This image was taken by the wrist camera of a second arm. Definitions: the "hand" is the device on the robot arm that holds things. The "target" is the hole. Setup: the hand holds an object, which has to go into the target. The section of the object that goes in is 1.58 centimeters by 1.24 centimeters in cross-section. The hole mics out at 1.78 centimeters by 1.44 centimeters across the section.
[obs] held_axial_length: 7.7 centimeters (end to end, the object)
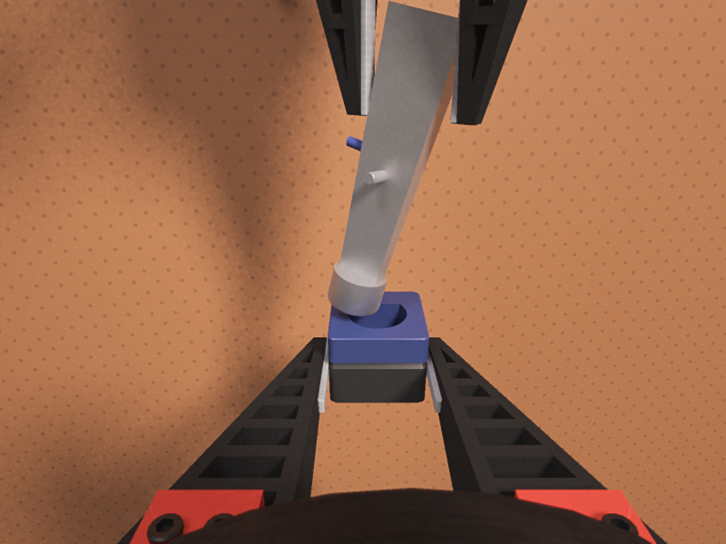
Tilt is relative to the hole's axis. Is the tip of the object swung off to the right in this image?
No.

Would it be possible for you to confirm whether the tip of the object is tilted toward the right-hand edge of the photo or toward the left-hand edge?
It is tilted toward the left-hand edge.

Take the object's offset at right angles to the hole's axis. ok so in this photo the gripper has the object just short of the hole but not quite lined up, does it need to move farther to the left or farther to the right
farther to the right

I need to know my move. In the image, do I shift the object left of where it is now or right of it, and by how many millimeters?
Right of it, 7 mm

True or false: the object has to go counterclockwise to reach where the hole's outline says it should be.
True.

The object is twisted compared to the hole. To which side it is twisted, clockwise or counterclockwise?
Clockwise

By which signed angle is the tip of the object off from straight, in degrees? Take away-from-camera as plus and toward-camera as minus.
+2.5°

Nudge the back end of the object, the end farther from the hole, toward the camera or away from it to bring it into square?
Away from it

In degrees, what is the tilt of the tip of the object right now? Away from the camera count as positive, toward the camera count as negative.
+2.5°
